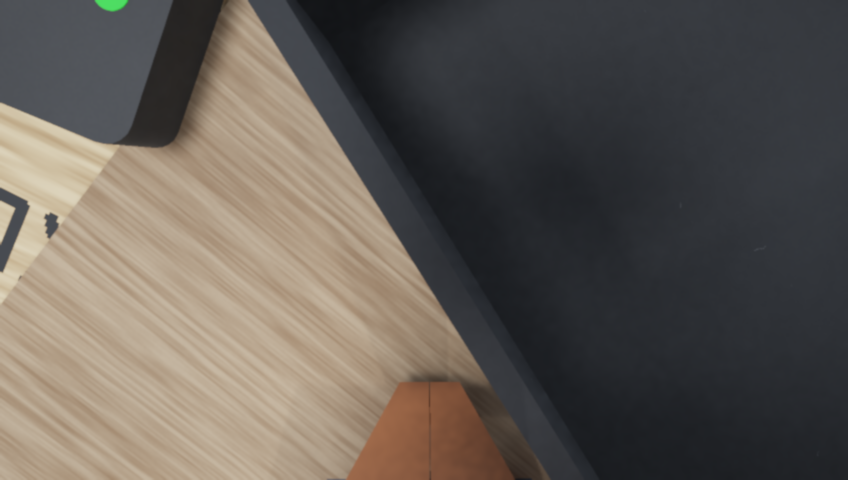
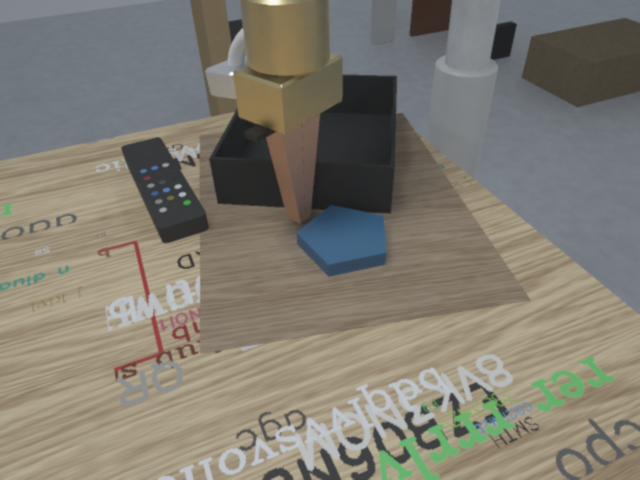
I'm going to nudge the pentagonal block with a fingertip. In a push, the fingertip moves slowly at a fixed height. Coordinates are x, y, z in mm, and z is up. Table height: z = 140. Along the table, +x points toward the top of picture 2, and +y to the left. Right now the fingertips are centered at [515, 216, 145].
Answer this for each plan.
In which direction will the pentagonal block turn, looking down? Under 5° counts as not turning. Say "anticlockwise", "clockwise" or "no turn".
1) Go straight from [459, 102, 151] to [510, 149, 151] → anticlockwise
